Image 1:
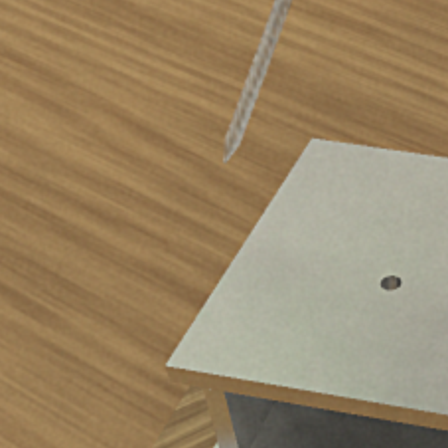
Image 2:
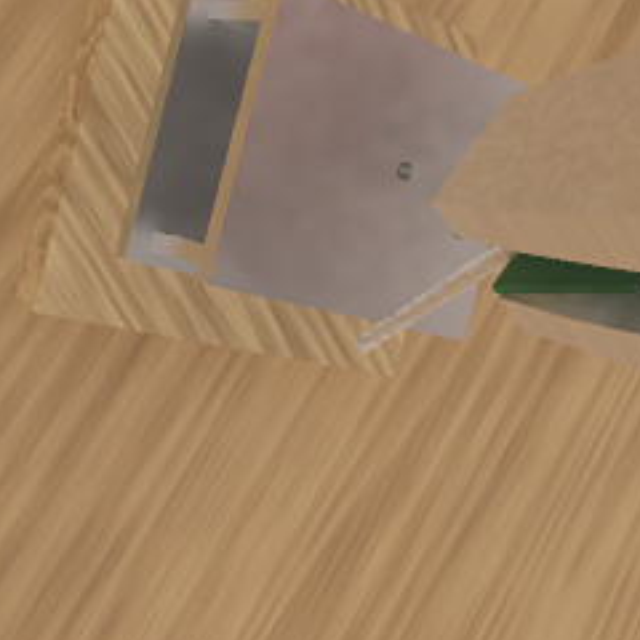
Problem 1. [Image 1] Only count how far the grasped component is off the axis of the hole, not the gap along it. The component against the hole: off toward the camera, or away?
away

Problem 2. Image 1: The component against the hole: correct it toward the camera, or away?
toward the camera

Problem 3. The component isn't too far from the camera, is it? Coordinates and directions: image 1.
Yes, it is.

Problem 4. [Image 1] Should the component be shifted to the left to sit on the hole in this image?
No

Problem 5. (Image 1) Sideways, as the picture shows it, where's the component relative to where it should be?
Too far left

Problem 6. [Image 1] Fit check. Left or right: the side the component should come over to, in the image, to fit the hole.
Right

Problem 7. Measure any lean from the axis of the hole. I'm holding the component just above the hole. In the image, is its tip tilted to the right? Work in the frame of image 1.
No

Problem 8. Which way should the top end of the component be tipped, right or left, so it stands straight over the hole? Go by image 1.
It should be tipped left.

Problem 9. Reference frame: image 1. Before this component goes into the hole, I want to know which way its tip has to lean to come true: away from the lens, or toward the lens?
Away from the lens

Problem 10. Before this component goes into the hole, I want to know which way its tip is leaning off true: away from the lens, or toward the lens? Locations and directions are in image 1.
Toward the lens
